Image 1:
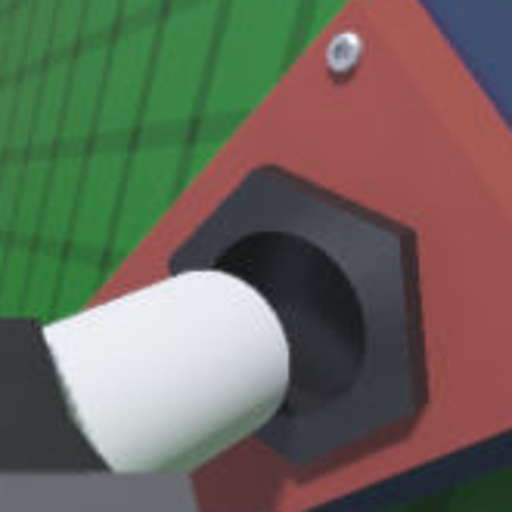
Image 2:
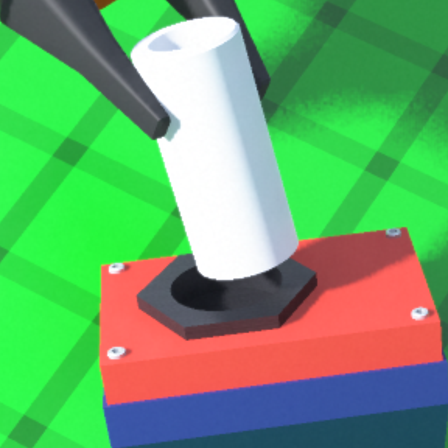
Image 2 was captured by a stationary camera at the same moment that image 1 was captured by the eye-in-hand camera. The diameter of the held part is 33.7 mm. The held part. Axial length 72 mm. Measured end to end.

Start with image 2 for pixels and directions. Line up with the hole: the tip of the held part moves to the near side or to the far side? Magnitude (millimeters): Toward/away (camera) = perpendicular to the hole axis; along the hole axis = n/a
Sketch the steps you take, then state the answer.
Image 2: tip at (248, 253), hole at (226, 283)
Image 1: tip at (209, 356), hole at (276, 327)
Let g be the gap along the axis, d the offset away from image 2's camera, and s the offset to the right in image 2
s ≈ 8.3 mm
In image 2 it looks 8.6 mm out along the axis: 0.89 g + 0.45 d = 8.6
In image 1 it looks -0.7 mm across the axis (down is positive): 0.99 d + 0.15 s = -0.7
Solving: g = 10.7 mm, d = -2.0 mm
Answer: far side, 2.0 mm

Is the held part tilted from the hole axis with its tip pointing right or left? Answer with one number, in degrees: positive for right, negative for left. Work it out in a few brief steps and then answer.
Tip at (248, 253)
50 mm back along its center line: (205, 108)
If it were straight, that would be at (228, 106)
The difference has a component of 23.7 px left
At about 3.28 px/mm, that's 23.7 / 3.28 = 7.2 mm
Its back end leans asin(7.2 / 50) = 8° that way, so its tip points right
Answer: 8

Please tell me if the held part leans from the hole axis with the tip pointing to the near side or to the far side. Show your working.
Tip at (248, 253)
50 mm back along its center line: (205, 108)
If it were straight, that would be at (228, 106)
The difference has a component of 2.4 px to the far side
At about 1.2 px/mm, that's 2.4 / 1.2 = 2.0 mm
Its back end leans asin(2.0 / 50) = 2° that way, so its tip points to the near side
Answer: near side

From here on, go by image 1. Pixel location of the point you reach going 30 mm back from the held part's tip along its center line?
(110, 407)

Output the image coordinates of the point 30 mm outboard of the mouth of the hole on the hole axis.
(167, 380)

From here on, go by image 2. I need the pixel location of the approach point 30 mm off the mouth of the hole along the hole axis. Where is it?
(214, 199)

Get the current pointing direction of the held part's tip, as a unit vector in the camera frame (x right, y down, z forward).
[0.22, 0.80, 0.55]

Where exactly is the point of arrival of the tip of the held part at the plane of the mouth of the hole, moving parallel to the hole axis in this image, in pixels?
(252, 283)

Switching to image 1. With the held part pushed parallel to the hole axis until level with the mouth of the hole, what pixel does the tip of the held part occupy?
(245, 339)
